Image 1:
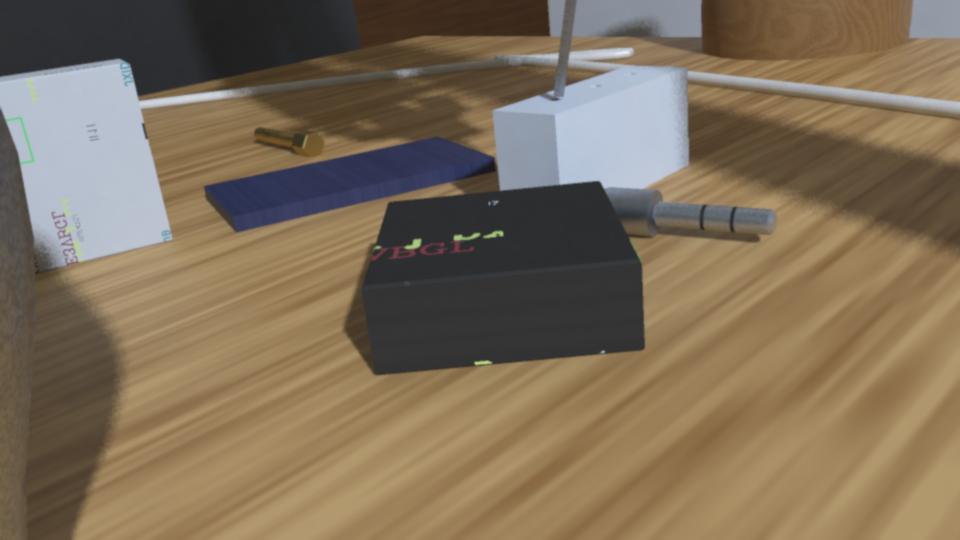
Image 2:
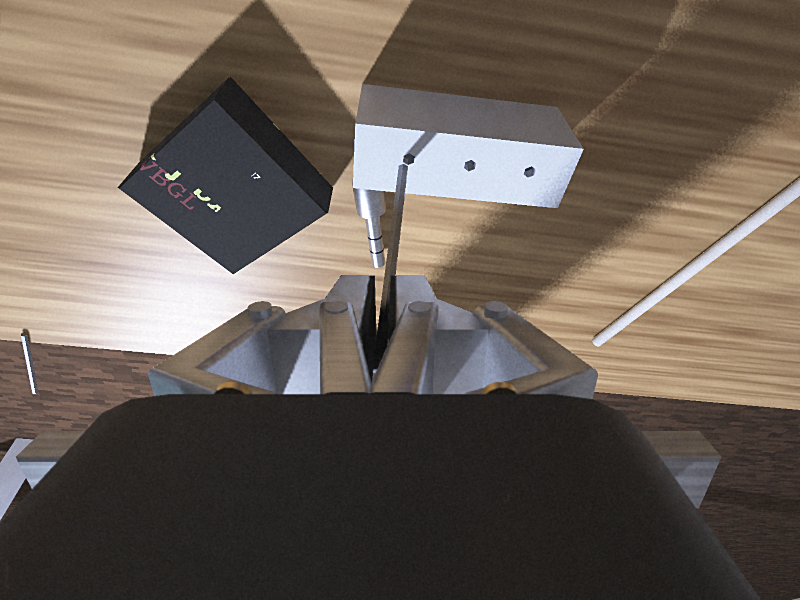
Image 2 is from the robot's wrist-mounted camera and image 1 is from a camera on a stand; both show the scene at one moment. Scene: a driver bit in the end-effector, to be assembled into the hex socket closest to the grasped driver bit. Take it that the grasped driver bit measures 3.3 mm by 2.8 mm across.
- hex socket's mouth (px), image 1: (556, 99)
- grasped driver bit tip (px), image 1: (558, 95)
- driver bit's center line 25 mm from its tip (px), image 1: (570, 6)
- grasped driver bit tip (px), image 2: (403, 167)
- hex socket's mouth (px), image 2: (408, 159)
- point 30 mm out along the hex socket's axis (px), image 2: (410, 214)
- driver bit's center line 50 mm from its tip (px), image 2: (386, 308)
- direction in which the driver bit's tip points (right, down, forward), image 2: [0.09, -0.88, 0.47]
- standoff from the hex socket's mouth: 1.6 mm
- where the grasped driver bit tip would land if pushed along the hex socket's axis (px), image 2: (403, 164)
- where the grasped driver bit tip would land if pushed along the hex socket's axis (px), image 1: (559, 100)
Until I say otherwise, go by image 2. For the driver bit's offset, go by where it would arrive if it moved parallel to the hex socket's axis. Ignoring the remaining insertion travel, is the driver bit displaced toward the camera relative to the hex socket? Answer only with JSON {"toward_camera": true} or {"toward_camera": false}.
{"toward_camera": false}
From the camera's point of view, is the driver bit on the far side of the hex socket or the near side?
The far side
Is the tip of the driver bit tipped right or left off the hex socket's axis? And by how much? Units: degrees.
right, 6 degrees
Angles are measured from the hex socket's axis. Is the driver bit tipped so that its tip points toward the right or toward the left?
Its tip points toward the right.
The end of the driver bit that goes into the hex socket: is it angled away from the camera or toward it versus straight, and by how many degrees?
Toward the camera, 16°
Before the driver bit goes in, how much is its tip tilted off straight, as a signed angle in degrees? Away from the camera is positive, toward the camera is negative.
-16°
